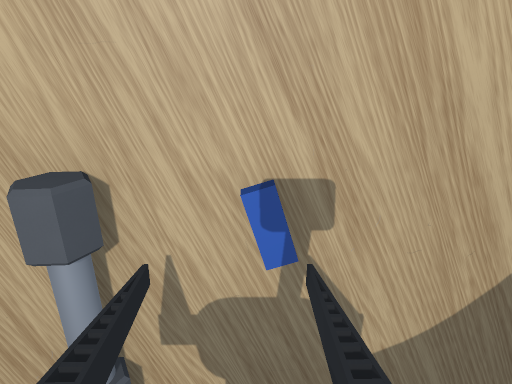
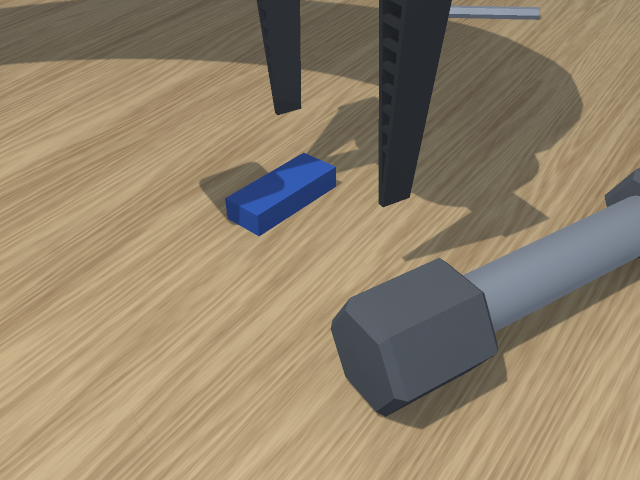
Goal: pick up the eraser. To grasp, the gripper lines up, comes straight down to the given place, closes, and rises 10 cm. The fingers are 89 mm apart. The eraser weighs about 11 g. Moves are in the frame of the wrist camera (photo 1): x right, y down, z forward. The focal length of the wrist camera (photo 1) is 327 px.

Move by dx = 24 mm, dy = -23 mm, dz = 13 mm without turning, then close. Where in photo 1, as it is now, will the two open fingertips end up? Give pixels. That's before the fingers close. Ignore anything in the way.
[196, 231] and [343, 231]

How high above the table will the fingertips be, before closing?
18 mm

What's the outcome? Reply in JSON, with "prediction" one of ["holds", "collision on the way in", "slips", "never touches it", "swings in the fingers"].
{"prediction": "never touches it"}
